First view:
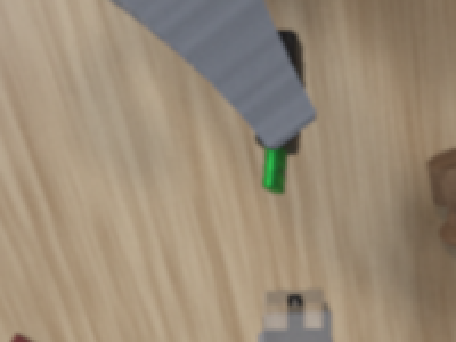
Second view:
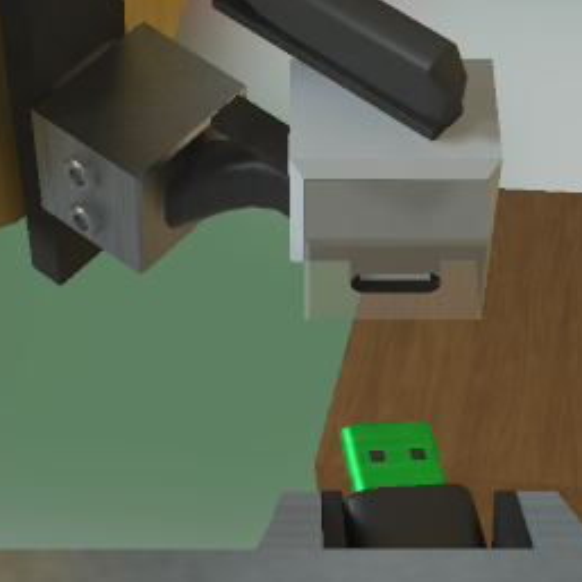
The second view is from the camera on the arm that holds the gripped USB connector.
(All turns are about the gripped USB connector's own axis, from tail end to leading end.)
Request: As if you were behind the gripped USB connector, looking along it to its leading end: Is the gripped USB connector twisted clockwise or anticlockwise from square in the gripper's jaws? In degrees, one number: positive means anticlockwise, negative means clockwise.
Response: -15
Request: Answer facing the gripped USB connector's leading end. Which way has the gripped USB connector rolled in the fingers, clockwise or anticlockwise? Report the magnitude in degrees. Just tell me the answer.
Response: 15° anticlockwise
